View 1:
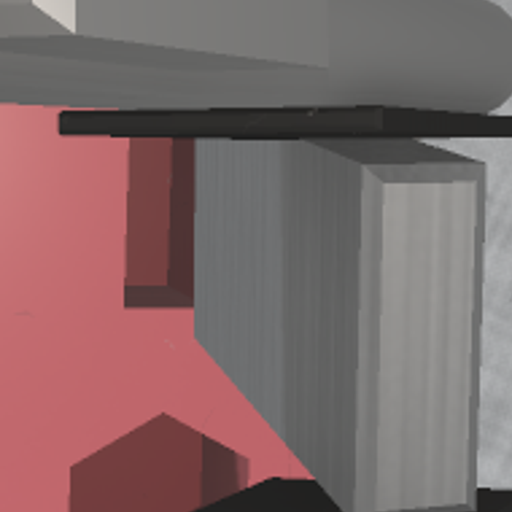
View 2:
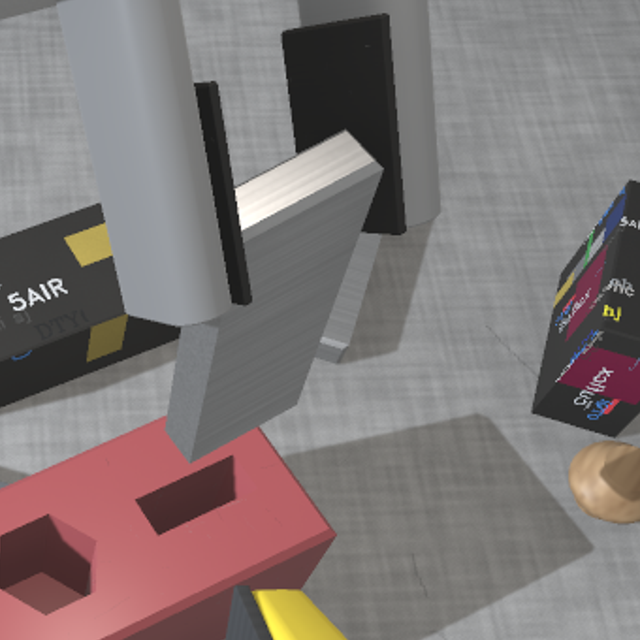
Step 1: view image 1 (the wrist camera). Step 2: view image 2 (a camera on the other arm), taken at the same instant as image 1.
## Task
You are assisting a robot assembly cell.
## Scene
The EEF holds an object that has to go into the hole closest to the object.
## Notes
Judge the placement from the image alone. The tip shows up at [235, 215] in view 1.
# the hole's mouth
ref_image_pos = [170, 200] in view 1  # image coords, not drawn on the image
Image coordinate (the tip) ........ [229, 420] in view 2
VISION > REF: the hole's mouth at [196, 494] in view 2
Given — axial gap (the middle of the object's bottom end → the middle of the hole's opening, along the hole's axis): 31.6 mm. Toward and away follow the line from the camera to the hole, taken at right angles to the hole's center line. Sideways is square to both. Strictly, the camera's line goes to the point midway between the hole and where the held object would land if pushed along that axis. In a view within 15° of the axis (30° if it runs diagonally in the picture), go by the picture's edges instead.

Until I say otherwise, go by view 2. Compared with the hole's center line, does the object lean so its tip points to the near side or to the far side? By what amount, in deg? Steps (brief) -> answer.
If it were straight, the object would be seen about 36° from end-on
It's seen about 33° from end-on
Its rear end leans 36 - 33 = 3° to the near side, so its tip points to the far side
Answer: 3 deg to the far side
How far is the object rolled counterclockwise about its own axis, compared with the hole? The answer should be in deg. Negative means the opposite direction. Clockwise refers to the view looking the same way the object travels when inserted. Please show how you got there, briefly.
Across its tip, its midline runs from [220, 408] to [239, 433]
Matched to the hole, that would run from [221, 408] to [238, 433]
So it's rolled about 2° counterclockwise
Answer: 2
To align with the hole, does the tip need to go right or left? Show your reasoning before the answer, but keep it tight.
Tip at [229, 420], hole at [196, 494]
Gap along the axis ≈ 31.6 mm
Pushed straight in, it lands at [199, 499]
Its miss has a component of 4.7 px right
Scale that way ≈ 4.35 px/mm
Offset = 4.7 / 4.35 = 1.1 mm
Answer: Left
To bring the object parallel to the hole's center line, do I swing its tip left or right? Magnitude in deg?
3 deg left
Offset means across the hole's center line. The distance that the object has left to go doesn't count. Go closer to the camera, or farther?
Farther.
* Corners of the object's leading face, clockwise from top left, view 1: [205, 106], [268, 107], [264, 320], [202, 323]
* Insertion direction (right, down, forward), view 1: [-0.39, -0.04, 0.92]
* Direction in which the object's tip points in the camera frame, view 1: [-0.39, -0.13, 0.91]
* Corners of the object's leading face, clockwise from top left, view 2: [172, 435], [268, 382], [287, 406], [190, 459]
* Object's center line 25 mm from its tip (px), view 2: [249, 346]
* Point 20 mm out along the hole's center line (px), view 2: [214, 446]
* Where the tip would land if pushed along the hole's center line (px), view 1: [181, 201]
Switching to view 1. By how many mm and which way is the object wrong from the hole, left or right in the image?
1.4 mm right
